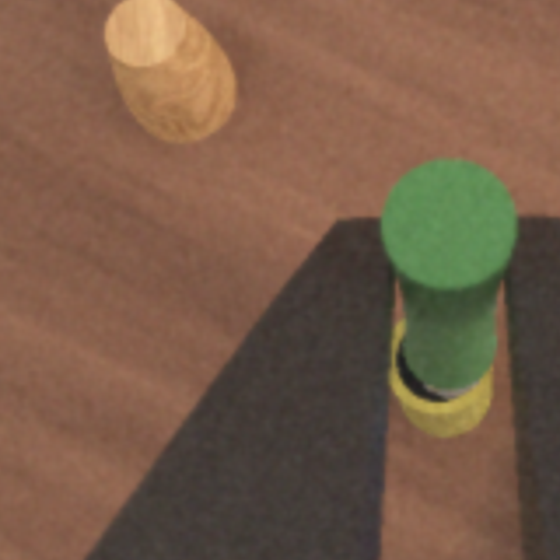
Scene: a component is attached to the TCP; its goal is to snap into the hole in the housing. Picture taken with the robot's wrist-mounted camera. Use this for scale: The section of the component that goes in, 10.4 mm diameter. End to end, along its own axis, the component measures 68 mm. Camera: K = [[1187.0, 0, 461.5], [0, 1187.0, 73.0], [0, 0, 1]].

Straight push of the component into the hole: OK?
No. Shift the component 1.8 mm to the left and 0.7 mm toward the top of the picture. Then guide it straight in.
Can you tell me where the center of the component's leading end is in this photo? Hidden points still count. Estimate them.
(449, 361)
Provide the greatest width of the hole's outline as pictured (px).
80 px
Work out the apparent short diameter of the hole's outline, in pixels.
78 px
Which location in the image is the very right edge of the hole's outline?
(477, 358)
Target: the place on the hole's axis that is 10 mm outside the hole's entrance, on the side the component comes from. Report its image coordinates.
(435, 346)
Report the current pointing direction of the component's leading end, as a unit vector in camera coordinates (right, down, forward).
[-0.01, 0.41, 0.91]
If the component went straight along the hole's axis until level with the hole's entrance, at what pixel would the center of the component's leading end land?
(450, 363)
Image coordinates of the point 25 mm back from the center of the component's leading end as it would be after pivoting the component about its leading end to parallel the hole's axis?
(443, 327)
